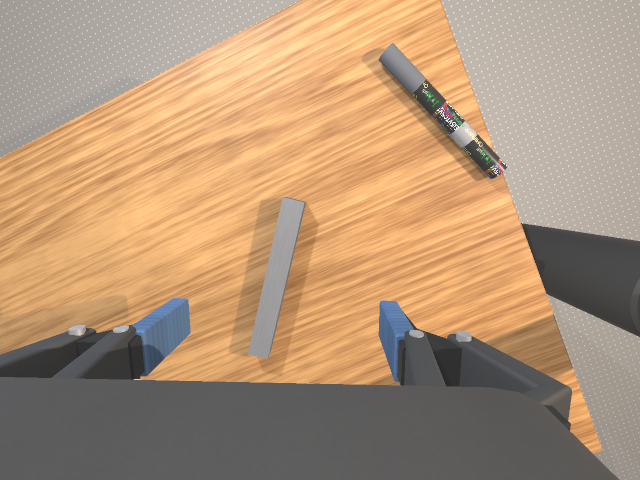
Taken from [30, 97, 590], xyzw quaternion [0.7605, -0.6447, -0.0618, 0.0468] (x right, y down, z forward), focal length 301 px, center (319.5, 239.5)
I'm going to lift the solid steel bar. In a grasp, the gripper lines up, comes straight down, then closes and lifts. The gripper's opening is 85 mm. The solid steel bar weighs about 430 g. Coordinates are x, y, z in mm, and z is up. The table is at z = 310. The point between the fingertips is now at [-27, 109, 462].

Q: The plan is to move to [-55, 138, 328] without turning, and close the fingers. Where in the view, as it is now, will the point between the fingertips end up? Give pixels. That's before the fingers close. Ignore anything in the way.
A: [269, 280]

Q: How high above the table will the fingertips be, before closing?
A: 18 mm

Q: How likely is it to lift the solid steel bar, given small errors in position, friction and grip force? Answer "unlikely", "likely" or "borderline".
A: borderline

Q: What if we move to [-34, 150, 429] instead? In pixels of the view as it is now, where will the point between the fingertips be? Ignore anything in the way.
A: [218, 293]

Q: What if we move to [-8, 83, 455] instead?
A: [346, 280]

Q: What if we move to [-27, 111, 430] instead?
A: [288, 292]

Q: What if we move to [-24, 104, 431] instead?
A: [302, 291]

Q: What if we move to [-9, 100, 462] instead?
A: [309, 282]

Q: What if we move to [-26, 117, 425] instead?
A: [280, 286]

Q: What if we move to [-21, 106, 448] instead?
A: [295, 295]
